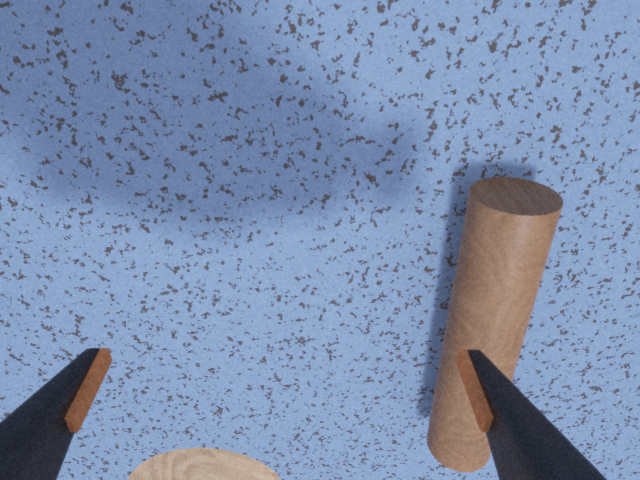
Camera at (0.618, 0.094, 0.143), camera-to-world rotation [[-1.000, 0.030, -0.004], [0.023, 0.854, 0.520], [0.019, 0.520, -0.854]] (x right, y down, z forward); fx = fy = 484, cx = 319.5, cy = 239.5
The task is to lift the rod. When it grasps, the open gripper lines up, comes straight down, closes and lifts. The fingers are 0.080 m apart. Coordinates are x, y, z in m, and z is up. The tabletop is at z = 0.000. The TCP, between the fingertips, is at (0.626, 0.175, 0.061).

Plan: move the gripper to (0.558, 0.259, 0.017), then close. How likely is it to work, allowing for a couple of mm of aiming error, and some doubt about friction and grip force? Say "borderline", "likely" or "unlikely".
borderline

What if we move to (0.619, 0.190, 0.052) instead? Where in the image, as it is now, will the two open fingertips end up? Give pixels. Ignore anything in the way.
(164, 372) and (468, 372)
